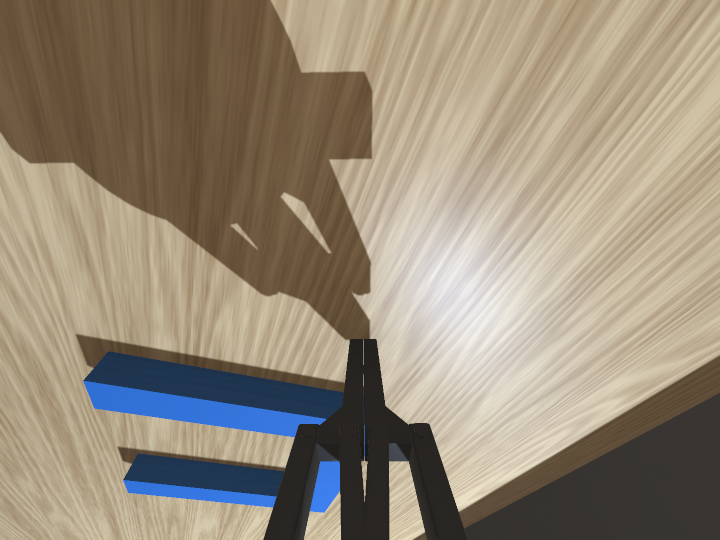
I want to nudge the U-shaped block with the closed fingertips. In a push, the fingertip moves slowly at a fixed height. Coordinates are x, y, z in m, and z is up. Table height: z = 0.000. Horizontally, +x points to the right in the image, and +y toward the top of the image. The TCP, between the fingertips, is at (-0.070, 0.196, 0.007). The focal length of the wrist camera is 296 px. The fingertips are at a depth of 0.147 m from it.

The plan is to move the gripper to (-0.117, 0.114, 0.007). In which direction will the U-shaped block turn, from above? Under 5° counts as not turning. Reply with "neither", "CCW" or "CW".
neither
